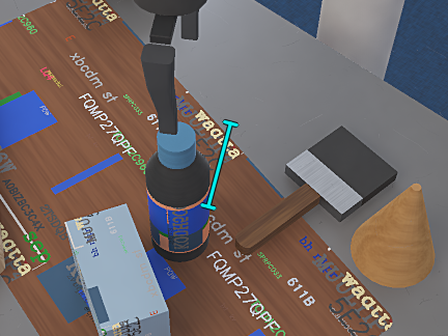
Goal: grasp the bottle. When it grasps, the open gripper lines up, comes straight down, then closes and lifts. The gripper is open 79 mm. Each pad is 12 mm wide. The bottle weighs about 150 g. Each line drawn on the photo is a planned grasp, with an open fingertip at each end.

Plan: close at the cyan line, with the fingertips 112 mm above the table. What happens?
The fingers miss it, and close on air.
